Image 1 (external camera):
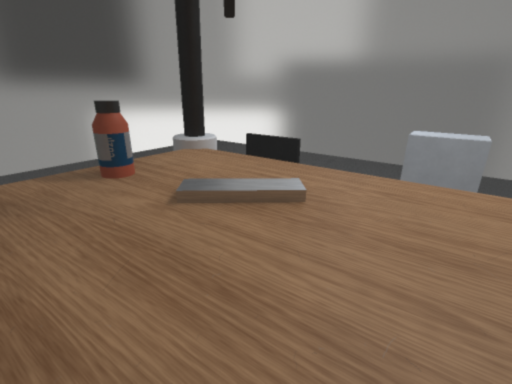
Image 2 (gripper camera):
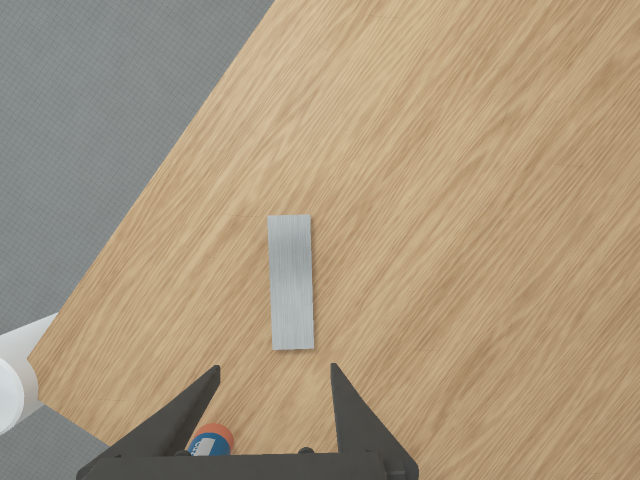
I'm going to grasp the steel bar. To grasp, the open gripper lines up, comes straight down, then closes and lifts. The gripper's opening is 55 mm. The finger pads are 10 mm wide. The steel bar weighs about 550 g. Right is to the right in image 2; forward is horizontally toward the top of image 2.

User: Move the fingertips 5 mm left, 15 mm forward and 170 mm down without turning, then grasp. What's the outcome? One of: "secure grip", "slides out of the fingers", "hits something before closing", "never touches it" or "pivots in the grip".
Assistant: secure grip

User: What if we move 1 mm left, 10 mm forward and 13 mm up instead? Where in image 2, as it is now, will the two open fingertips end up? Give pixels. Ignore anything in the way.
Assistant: (208, 366) and (328, 364)

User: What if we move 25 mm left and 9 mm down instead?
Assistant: (178, 366) and (283, 365)
